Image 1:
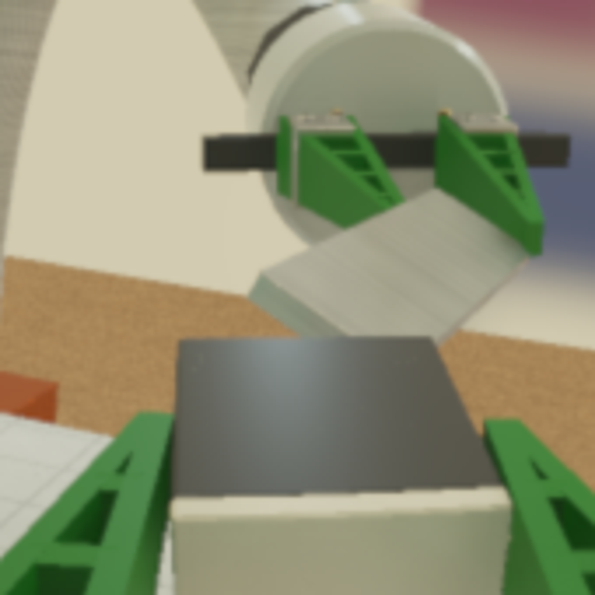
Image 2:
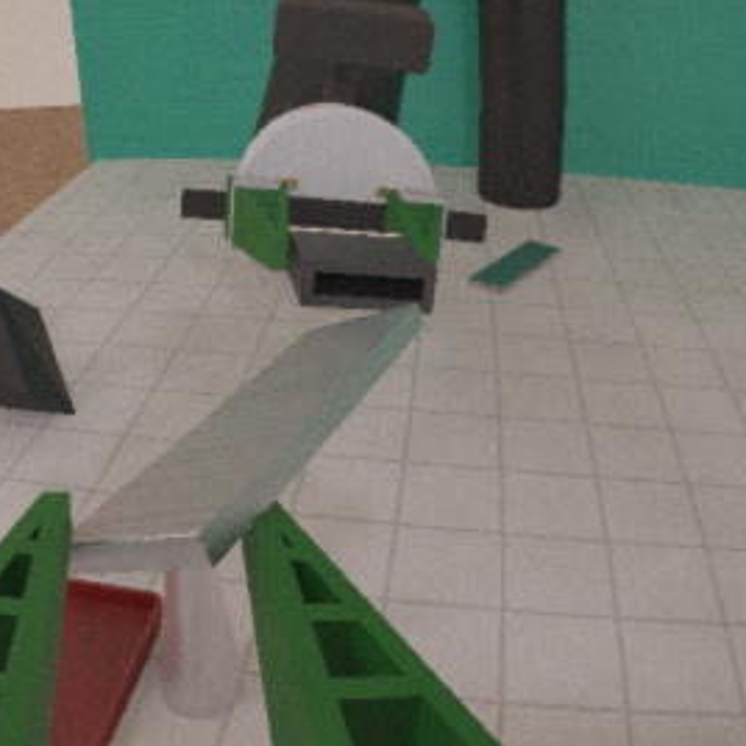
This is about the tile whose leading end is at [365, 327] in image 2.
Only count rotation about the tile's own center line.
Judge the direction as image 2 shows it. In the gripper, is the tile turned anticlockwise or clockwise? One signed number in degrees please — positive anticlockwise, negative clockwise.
+29
